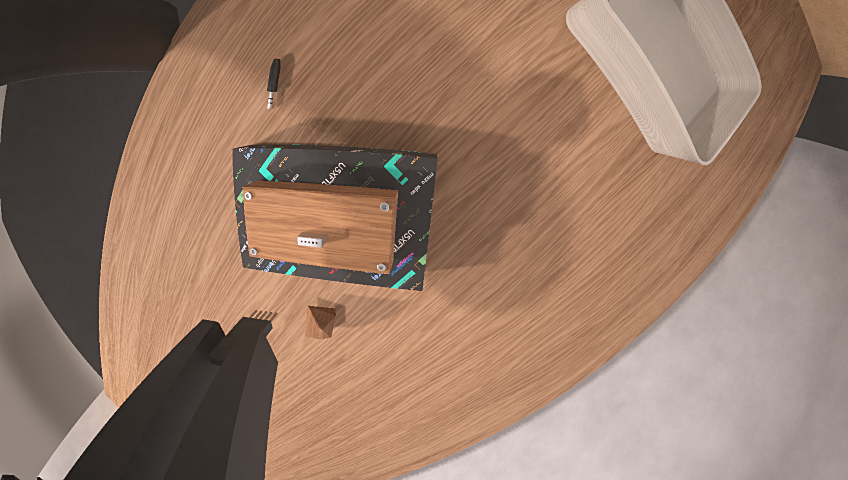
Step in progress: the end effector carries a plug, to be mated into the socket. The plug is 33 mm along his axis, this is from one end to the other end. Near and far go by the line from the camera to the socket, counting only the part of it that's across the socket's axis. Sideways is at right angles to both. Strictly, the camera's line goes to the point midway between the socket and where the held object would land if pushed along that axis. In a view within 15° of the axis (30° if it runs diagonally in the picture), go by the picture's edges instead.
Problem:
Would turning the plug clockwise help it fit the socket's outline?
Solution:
Yes.

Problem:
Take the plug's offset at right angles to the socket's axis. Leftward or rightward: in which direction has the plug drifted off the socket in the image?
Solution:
Rightward

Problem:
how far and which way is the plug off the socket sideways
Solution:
5.9 mm right

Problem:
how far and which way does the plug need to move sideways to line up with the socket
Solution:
5.9 mm left
